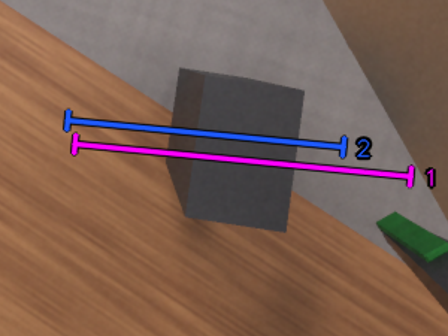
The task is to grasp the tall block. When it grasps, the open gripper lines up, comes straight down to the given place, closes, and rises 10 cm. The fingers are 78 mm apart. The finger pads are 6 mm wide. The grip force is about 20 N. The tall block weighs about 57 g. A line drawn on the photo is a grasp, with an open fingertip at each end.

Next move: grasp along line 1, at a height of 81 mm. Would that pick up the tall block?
Yes.
